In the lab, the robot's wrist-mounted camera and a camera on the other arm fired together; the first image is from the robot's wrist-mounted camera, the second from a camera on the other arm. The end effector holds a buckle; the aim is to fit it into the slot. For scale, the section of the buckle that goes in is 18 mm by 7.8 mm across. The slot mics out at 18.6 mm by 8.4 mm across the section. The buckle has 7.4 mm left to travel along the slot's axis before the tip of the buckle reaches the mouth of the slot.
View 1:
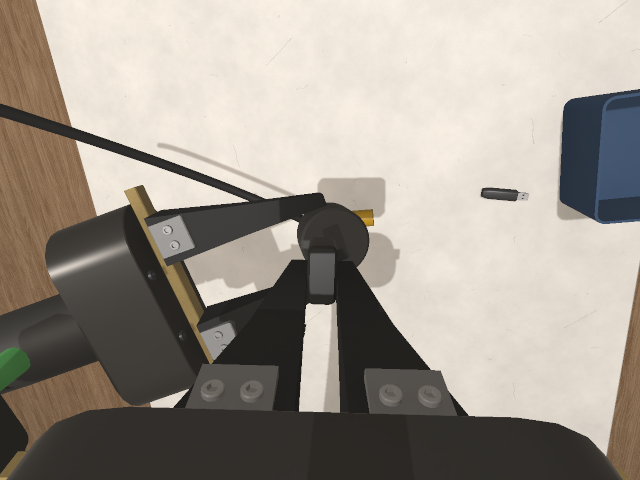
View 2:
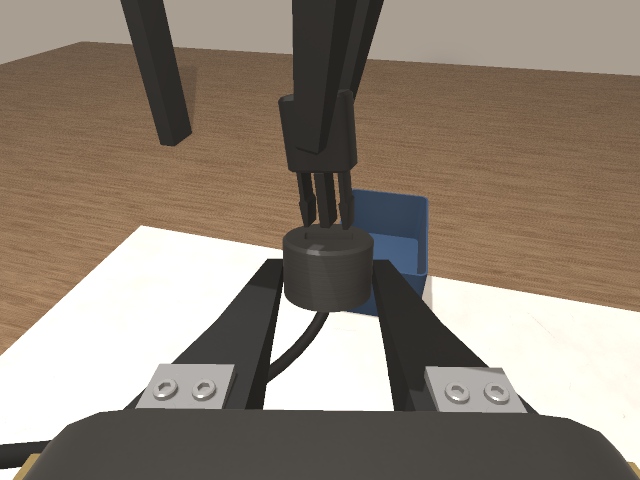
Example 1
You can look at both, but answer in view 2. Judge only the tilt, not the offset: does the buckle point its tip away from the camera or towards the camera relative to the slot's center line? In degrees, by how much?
7° away
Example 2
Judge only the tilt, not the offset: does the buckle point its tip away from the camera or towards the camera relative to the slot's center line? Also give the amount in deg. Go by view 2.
7° away
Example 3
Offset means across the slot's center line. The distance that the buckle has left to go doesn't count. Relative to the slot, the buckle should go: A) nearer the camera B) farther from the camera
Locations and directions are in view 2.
B
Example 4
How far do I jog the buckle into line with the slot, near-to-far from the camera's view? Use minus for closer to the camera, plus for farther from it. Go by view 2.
+8.7 mm
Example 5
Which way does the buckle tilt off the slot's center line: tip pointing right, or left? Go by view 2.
right
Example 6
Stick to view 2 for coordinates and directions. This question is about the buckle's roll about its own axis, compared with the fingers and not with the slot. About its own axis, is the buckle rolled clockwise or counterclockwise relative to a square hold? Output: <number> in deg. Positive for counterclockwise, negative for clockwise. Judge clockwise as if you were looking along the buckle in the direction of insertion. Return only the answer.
0
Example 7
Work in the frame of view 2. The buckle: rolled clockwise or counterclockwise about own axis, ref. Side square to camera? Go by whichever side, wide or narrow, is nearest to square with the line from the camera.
clockwise
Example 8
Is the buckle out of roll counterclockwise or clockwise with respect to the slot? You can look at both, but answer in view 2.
clockwise
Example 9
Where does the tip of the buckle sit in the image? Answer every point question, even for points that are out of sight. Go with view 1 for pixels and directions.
[321, 253]
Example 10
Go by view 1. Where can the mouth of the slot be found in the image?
[336, 243]
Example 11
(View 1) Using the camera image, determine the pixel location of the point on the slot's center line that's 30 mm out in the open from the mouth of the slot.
[349, 260]
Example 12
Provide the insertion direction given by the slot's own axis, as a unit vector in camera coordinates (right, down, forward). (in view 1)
[-0.14, -0.22, 0.97]
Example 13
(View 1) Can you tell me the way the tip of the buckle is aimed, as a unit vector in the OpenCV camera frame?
[0.00, -0.15, 0.99]
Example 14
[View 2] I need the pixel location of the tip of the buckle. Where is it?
[329, 224]
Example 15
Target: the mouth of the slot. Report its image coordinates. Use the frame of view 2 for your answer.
[329, 235]
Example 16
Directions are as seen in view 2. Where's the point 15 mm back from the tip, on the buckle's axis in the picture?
[324, 182]
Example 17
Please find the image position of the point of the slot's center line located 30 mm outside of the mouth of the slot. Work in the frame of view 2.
[330, 155]
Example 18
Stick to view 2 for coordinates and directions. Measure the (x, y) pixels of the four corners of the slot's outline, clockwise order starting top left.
[305, 232], [353, 232], [354, 239], [303, 239]
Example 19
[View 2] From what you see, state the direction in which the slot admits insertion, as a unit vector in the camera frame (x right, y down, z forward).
[0.00, 0.94, 0.34]
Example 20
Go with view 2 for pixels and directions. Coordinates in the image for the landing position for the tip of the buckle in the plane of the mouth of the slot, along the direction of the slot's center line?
[328, 243]
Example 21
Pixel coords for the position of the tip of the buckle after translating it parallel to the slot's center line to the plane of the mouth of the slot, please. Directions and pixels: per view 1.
[319, 249]
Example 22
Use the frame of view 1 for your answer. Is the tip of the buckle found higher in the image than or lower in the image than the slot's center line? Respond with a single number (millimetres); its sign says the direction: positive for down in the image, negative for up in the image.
2.8
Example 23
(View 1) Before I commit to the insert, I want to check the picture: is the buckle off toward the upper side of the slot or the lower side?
It's off toward the lower side in the picture.
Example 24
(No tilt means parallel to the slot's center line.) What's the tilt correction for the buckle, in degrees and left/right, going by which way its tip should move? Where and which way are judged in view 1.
8° left
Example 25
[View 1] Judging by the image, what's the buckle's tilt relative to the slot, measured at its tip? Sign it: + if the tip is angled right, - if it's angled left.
8°
